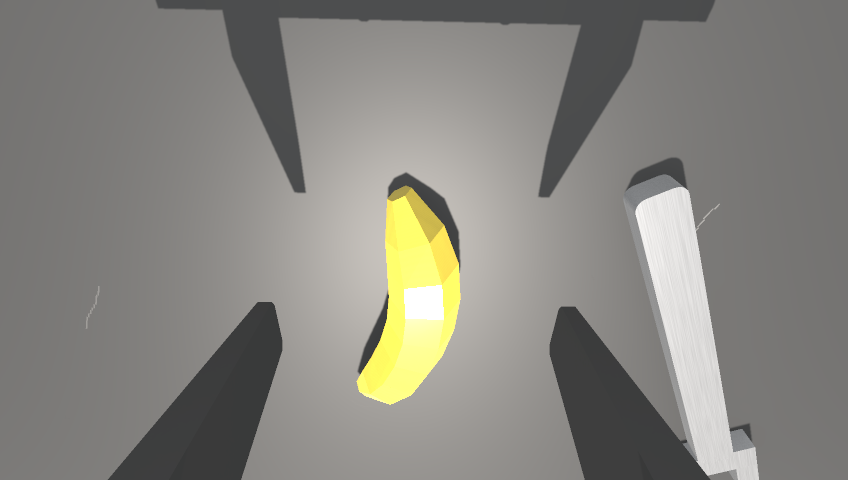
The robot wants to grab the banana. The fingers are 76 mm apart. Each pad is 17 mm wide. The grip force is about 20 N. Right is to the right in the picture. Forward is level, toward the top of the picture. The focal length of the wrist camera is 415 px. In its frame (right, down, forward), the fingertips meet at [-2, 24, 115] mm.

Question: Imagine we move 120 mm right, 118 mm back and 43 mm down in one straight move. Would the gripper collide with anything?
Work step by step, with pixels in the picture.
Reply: Path of the gripper's tip: [416, 325] to [652, 434]
Height above the table: 44 mm to 1 mm
After 138 mm, a finger hits the wrench at [715, 413].
Answer: Yes.

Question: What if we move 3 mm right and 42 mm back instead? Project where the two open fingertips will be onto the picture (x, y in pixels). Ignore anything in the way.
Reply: [312, 418] and [542, 420]

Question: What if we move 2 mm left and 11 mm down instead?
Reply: [282, 297] and [536, 301]

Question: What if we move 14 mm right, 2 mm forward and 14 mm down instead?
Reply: [337, 285] and [588, 289]

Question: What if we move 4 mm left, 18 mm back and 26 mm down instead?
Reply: [298, 308] and [513, 311]

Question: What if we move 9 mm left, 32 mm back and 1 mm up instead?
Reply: [269, 400] and [509, 403]
